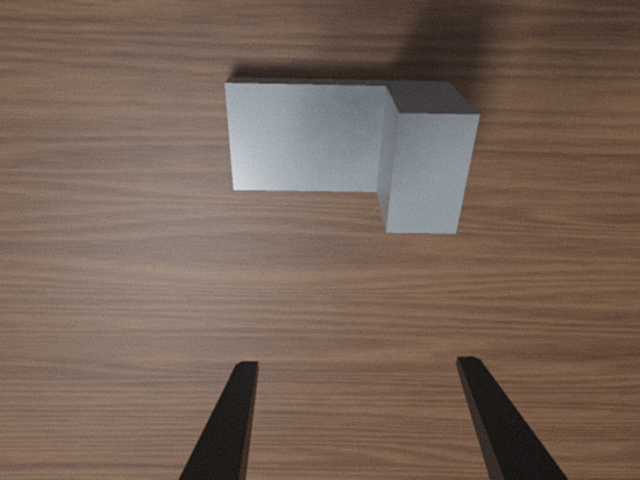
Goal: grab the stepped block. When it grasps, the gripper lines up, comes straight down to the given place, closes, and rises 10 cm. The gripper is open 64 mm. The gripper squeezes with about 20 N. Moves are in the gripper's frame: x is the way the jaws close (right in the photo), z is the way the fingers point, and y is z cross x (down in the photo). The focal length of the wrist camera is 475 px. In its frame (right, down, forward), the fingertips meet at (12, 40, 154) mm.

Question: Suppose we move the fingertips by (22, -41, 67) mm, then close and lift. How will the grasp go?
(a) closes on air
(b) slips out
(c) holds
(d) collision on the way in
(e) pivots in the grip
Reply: c

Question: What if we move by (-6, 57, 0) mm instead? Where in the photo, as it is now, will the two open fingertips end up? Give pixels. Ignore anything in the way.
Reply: (257, 467) and (422, 464)

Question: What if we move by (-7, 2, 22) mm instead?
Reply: (246, 323) and (422, 319)
